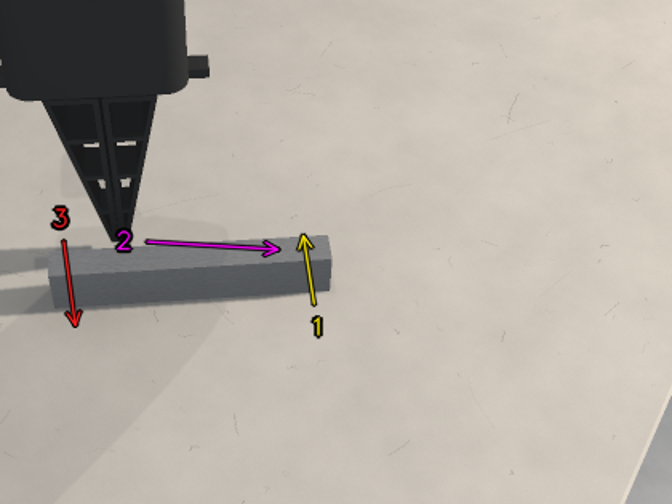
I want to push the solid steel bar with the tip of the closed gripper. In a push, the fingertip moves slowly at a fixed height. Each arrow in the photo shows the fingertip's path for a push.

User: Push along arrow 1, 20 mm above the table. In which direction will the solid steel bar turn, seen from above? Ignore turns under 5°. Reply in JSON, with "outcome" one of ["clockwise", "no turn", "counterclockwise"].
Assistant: {"outcome": "counterclockwise"}
